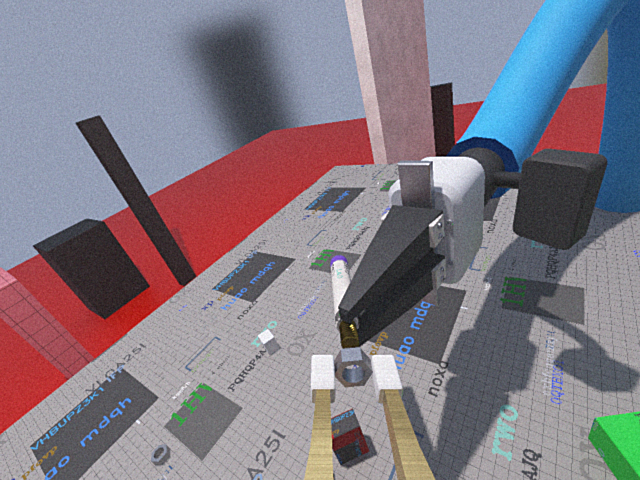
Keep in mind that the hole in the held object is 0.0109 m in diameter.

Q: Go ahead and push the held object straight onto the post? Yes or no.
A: Yes. It's lined up and straight, so guide it straight on.
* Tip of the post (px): [350, 344]
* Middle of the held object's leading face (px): [351, 360]
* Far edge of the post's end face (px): [351, 351]
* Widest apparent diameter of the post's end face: 18 px
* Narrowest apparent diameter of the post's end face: 14 px
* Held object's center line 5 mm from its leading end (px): [352, 368]
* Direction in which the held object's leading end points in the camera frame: [-0.01, -0.39, 0.92]
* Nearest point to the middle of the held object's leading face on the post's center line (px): [352, 360]
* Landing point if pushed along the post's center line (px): [349, 344]
